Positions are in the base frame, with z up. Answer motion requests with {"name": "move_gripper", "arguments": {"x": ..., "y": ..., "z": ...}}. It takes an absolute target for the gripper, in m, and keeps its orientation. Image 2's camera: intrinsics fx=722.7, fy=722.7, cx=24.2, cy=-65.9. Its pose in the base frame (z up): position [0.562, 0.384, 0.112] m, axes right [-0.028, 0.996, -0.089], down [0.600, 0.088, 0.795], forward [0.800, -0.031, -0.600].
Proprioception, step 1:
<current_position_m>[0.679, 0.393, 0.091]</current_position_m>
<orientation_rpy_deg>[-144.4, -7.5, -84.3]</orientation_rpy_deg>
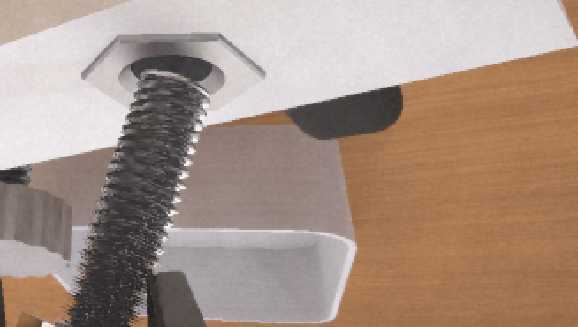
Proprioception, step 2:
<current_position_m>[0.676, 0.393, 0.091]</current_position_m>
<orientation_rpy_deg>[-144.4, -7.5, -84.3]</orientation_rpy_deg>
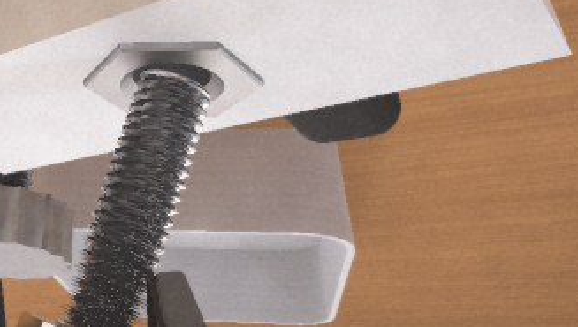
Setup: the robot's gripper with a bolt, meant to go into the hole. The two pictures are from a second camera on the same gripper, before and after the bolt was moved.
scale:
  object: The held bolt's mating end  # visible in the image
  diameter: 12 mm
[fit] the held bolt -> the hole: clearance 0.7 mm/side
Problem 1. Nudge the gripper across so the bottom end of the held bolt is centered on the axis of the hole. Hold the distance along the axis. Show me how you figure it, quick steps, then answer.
Now at [0.676, 0.393, 0.091]
Move by [0.005, 0.000, 0.000]
x: 0.676 + 0.005 = 0.681
y: 0.393 + 0.000 = 0.393
z: 0.091 + 0.000 = 0.091
Final answer: {"name": "move_gripper", "arguments": {"x": 0.681, "y": 0.393, "z": 0.091}}

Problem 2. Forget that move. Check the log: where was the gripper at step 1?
[0.679, 0.393, 0.091]
